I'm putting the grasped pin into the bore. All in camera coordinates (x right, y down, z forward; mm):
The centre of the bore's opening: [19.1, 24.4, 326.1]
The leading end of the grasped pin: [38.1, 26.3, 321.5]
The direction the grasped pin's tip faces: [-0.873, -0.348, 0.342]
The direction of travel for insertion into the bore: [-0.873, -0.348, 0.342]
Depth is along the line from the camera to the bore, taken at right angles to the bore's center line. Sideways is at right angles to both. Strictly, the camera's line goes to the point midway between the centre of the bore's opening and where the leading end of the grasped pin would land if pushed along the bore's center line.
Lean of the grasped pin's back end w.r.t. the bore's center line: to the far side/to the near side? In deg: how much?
0 degrees

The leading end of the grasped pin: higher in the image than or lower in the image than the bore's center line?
higher

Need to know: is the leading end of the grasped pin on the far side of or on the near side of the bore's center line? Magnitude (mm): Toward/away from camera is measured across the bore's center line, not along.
1.7 mm to the far side

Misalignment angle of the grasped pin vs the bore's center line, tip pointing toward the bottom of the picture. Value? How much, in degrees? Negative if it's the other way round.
0
